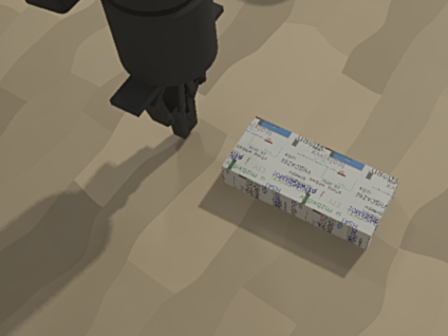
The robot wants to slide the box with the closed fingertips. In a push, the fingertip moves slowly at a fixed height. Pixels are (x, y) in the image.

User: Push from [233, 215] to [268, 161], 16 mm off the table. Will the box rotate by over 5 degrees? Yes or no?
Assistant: Yes
